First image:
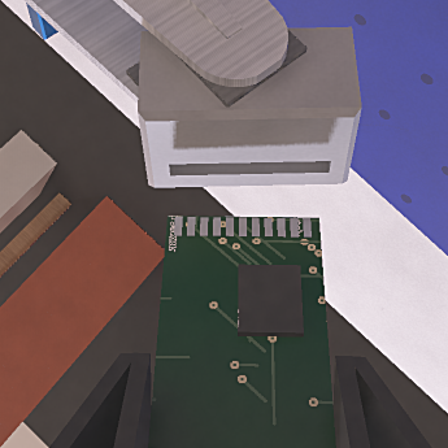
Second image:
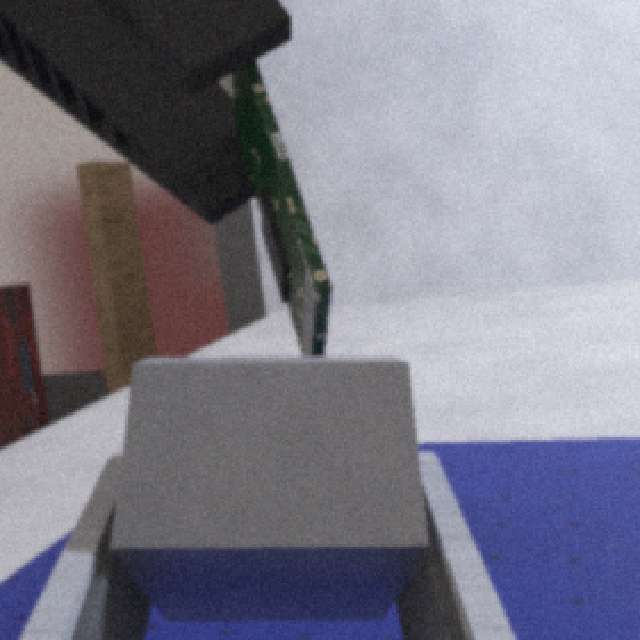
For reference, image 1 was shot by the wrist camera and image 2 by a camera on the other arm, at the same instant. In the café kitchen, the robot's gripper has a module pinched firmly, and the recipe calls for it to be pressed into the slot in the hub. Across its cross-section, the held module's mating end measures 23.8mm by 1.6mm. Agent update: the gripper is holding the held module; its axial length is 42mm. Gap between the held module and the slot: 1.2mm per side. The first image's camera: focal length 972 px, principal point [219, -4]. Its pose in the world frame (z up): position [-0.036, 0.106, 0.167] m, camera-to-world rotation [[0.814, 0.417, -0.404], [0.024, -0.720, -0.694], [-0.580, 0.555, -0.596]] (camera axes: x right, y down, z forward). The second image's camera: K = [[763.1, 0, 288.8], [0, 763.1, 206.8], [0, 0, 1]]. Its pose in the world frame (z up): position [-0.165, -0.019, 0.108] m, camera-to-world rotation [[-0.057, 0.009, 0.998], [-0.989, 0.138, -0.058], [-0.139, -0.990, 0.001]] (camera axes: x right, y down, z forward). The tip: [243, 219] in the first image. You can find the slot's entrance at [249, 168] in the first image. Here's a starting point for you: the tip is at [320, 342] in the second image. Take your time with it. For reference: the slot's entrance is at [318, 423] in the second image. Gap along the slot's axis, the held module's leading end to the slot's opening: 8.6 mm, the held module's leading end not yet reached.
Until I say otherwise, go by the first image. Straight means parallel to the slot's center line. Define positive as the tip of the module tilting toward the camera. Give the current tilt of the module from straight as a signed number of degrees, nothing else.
-14.4

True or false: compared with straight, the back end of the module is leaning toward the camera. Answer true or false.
true

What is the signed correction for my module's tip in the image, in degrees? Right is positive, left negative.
-1.7°

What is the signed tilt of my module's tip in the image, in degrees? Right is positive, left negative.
1.7°

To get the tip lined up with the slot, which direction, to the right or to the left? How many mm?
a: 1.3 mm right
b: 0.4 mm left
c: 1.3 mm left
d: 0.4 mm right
a

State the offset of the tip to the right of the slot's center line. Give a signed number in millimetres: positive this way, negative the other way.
-1.3
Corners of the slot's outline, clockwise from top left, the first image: [168, 164], [331, 161], [329, 172], [170, 175]
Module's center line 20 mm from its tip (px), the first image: [242, 331]
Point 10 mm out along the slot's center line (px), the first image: [252, 225]
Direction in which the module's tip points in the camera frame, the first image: [0.02, -0.61, 0.79]
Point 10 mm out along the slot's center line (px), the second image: [315, 337]
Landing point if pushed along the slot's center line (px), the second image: [323, 418]
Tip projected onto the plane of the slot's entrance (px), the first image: [241, 169]

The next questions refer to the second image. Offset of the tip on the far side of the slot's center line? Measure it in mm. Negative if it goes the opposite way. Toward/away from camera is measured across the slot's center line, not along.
-1.3

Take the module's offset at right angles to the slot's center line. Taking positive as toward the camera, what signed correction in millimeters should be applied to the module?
-1.3 mm
